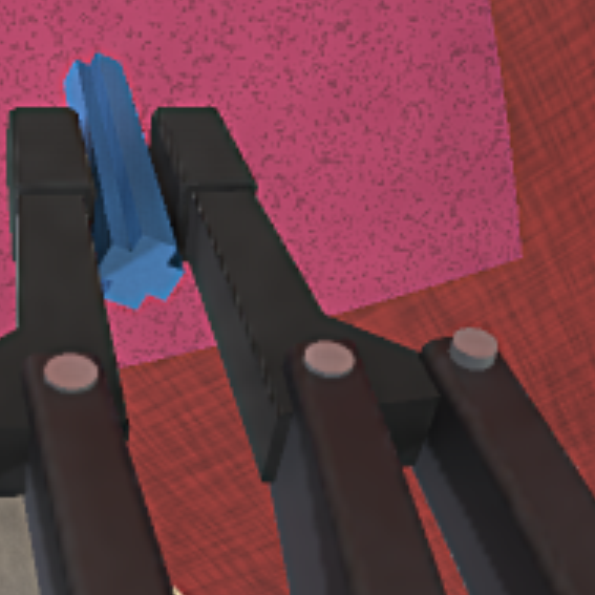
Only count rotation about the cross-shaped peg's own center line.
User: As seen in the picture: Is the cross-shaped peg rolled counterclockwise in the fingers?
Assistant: No
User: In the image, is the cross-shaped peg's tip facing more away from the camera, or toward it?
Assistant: Away
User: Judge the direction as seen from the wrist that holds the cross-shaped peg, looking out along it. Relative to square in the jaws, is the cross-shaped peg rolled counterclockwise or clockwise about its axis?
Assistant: Clockwise
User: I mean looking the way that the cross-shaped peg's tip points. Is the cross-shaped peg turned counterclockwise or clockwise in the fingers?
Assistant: Clockwise
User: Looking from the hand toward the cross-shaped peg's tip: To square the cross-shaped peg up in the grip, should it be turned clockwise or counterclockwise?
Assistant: Counterclockwise
